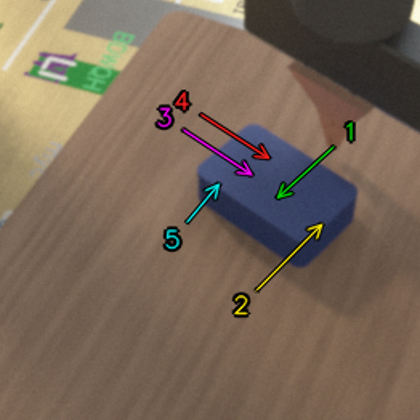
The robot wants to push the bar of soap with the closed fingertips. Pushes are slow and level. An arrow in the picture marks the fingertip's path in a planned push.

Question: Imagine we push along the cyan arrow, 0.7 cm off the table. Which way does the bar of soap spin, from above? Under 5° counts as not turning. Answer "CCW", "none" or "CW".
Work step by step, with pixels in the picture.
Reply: The push goes from (187, 222) to (218, 184).
In the picture, it goes mostly up.
The center of mass is at (276, 193). Projected to the push's height, it's at (275, 199).
The push's line passes left of the center of mass.
Pushing up, left of the center of mass, turns it clockwise.
Answer: CW
